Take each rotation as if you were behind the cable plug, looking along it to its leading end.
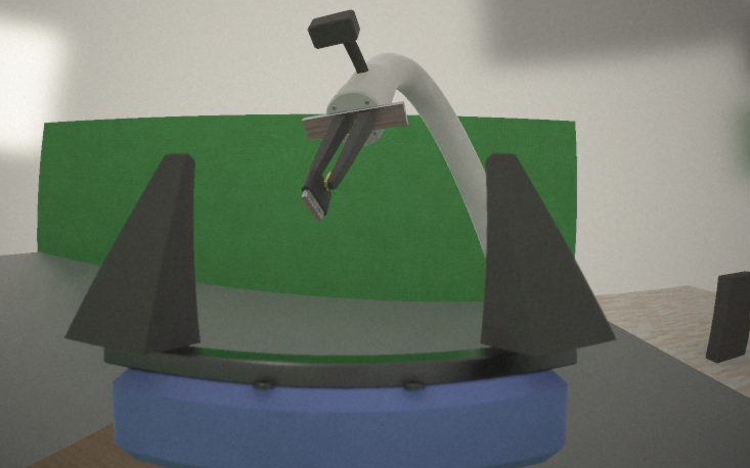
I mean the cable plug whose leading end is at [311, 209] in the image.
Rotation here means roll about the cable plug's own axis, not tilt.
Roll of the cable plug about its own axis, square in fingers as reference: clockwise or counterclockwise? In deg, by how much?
13.8° clockwise

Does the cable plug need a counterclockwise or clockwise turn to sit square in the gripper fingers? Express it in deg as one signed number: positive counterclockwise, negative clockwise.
13.8
